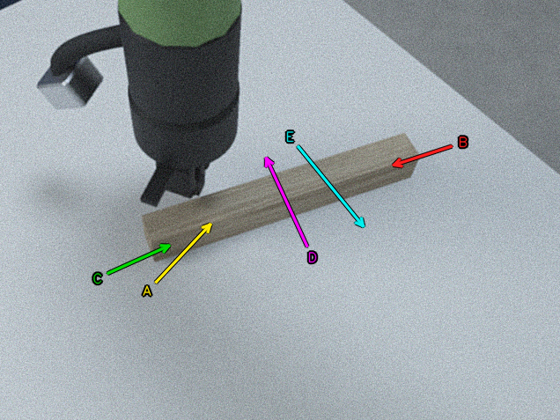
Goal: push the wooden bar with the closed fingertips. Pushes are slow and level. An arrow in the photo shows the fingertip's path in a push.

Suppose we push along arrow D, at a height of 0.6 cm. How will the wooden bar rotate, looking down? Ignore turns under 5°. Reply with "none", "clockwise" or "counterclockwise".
counterclockwise
